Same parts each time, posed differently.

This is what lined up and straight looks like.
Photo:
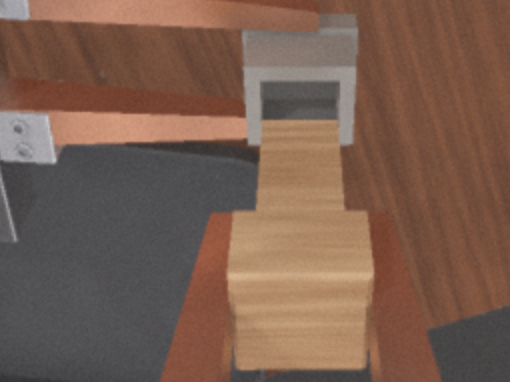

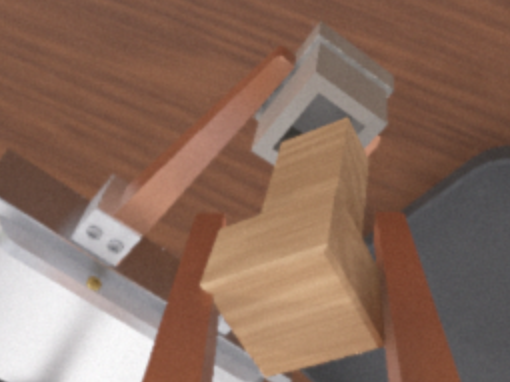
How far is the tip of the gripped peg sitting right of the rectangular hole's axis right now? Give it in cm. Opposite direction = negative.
0.22
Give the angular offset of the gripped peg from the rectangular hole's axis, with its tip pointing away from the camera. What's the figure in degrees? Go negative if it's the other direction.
0
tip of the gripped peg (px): (325, 151)

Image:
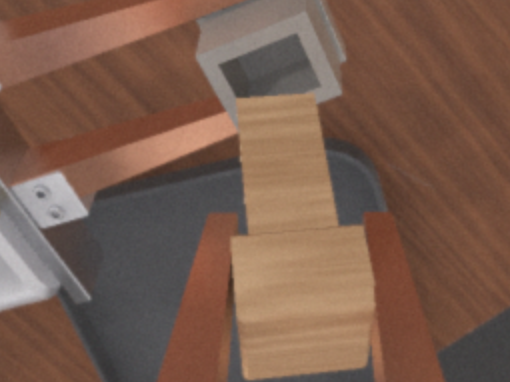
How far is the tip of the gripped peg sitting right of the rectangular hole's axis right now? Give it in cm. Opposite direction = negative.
0.18
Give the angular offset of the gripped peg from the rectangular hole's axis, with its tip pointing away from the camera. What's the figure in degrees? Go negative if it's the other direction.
-14
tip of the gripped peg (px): (275, 115)
